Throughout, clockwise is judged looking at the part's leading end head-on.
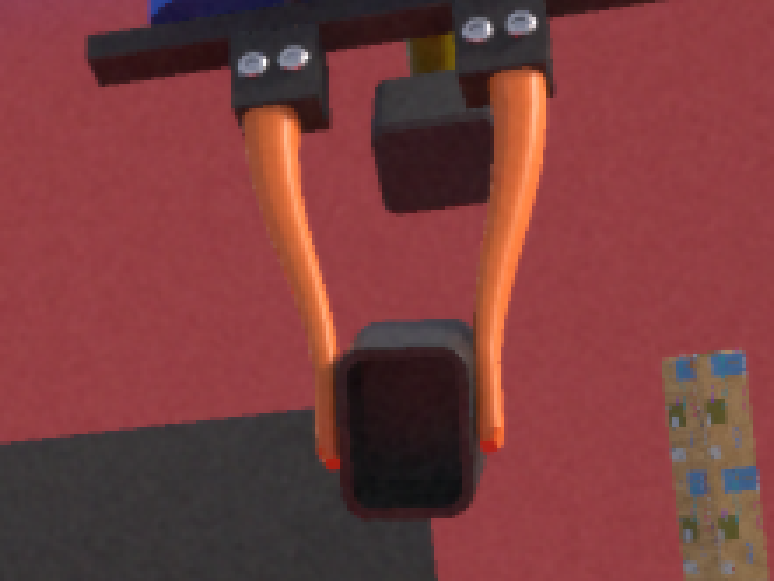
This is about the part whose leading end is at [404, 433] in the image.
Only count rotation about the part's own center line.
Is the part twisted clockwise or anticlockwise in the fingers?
clockwise
